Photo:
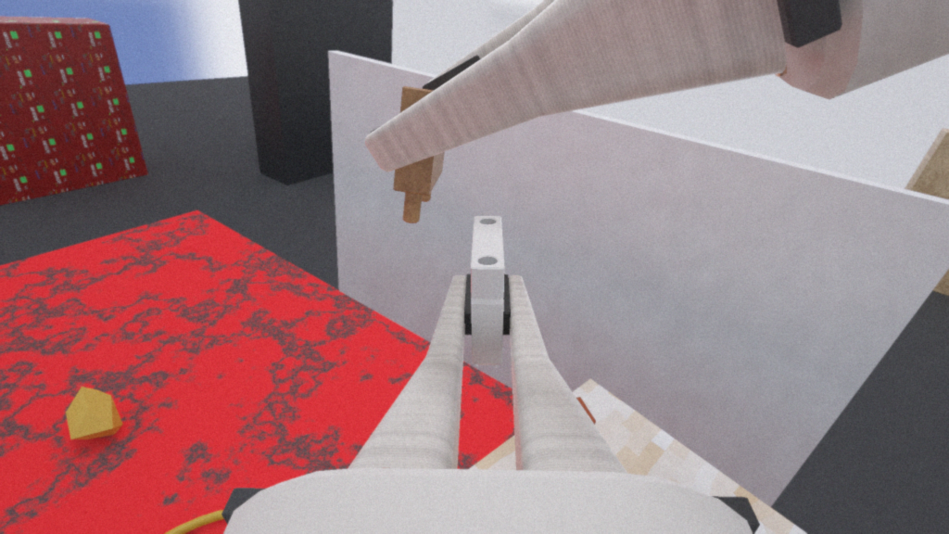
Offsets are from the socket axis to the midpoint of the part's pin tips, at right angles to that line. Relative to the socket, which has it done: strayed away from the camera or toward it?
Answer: away
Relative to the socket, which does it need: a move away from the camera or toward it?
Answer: toward
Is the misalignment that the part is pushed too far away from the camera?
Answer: Yes
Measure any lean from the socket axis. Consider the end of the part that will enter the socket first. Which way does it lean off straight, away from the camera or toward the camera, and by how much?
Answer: Toward the camera, 8°
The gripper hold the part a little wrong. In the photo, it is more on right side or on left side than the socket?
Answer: Left side
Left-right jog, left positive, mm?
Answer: -21.4 mm
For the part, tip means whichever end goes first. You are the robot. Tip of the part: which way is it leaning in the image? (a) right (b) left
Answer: b
